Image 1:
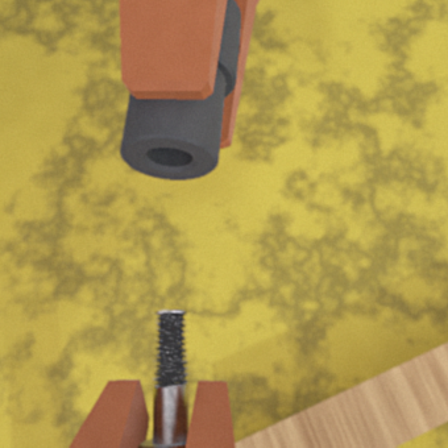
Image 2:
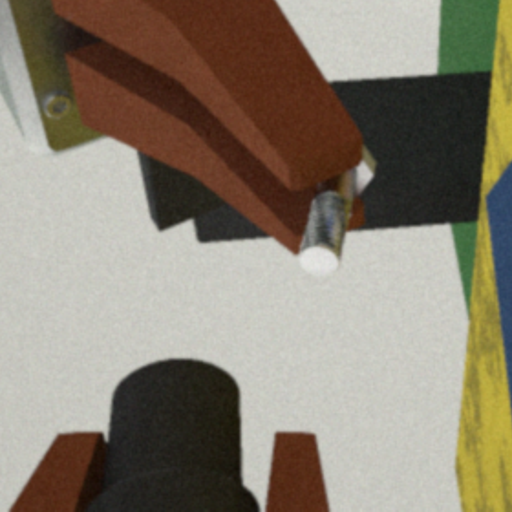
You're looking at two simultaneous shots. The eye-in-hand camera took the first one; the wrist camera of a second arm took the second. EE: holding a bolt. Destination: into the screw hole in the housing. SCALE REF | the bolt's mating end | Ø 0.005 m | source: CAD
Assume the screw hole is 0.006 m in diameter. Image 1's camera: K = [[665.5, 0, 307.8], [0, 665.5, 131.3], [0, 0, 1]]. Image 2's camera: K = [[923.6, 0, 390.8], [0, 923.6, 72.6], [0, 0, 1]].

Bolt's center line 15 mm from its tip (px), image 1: (171,425)
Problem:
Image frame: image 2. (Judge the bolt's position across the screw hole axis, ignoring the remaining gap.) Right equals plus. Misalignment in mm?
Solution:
16 mm
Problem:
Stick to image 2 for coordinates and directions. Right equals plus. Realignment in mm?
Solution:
-16 mm
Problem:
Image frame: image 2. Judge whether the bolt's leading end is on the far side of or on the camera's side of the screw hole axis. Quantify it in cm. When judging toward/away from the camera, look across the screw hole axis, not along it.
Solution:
Camera's side, 0.2 cm
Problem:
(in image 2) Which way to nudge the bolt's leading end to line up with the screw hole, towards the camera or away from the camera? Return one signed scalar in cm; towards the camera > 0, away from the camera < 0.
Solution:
-0.2
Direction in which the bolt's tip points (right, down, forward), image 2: [-0.10, 0.52, -0.85]
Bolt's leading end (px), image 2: (319,261)
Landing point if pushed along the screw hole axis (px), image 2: (332,369)
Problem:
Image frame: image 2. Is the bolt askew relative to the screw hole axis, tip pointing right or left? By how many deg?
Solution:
Left, 15°
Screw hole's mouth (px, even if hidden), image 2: (176,396)
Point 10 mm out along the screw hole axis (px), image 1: (160,232)
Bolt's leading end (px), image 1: (171,310)
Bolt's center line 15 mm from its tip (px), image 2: (337,182)
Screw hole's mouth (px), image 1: (169,160)
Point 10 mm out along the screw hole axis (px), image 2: (179,319)
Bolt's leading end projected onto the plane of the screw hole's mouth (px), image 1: (182,209)
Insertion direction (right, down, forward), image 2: [0.16, 0.57, -0.81]
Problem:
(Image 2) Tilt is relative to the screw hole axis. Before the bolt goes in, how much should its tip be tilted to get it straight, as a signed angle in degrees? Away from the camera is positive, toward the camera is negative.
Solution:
+3°
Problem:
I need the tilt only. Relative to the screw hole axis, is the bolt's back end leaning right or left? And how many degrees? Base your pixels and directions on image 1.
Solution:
Right, 7°
